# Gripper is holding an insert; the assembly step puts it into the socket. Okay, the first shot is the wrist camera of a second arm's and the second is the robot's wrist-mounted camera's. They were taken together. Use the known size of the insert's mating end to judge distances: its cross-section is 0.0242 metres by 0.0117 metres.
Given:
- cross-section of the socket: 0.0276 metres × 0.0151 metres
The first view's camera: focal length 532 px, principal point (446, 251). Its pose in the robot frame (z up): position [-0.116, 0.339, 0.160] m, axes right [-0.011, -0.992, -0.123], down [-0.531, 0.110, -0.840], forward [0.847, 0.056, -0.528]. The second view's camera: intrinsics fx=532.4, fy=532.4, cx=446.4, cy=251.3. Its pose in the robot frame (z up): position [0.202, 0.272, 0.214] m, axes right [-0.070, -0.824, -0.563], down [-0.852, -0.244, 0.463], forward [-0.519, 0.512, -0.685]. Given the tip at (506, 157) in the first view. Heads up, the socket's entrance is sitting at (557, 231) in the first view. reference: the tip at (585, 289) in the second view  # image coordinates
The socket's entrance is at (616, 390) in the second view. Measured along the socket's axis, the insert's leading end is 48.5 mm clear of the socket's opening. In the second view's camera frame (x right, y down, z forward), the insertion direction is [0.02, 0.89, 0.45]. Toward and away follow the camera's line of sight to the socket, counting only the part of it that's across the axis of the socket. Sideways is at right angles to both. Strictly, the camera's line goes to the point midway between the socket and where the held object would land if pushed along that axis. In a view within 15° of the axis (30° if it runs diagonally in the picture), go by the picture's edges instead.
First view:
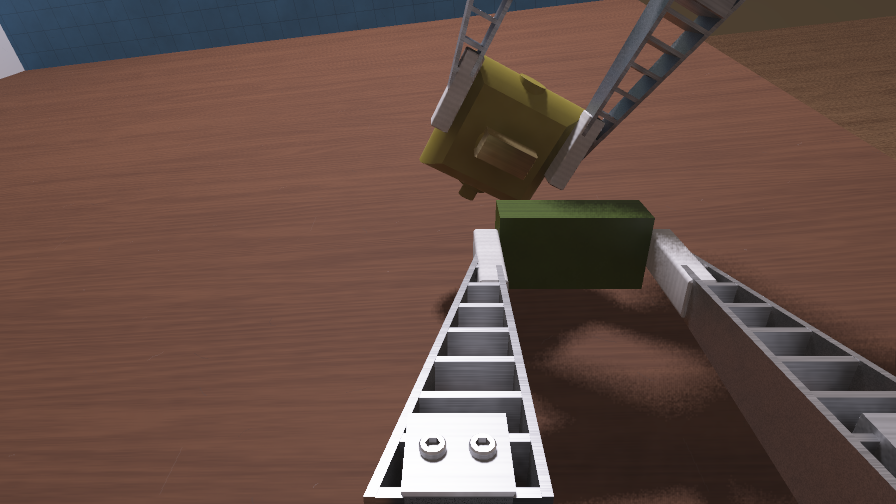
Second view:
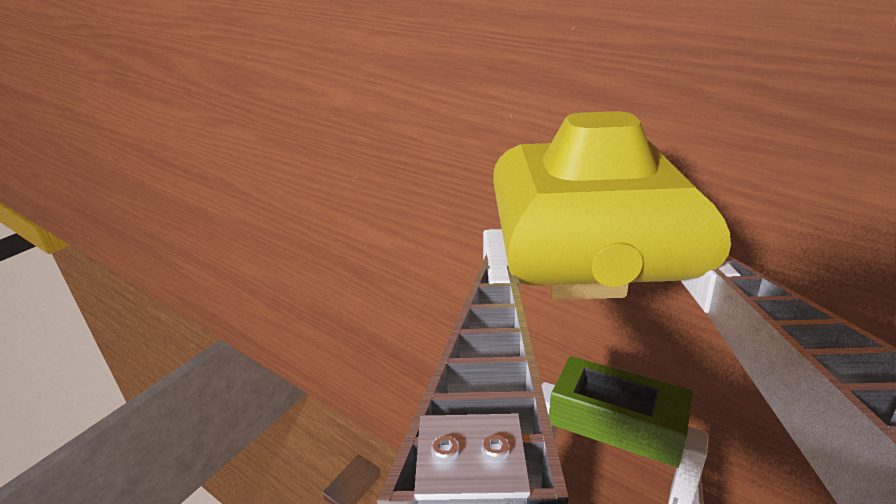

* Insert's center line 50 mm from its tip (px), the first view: (497, 122)
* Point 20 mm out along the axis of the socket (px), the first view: (548, 210)
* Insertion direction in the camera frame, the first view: [0.00, 0.45, -0.89]
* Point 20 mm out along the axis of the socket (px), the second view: (623, 348)
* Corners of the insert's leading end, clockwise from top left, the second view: (548, 281), (615, 279), (624, 297), (553, 299)
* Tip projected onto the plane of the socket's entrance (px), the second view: (572, 399)
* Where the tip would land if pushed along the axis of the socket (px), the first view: (520, 199)
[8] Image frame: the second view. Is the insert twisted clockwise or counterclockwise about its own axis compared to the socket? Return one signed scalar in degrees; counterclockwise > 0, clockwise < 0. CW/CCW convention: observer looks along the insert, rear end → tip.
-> 27
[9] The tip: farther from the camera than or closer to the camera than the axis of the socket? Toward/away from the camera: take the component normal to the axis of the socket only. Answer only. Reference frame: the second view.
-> Closer
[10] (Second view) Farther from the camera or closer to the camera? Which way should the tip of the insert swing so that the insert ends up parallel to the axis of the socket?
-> Closer
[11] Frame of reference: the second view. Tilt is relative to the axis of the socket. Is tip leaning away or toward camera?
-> away
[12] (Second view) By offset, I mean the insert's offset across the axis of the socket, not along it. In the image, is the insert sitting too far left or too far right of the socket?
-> Left
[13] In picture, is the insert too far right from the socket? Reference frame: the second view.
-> No
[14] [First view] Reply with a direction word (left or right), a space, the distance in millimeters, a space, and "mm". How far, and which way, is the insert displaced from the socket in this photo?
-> left 8 mm
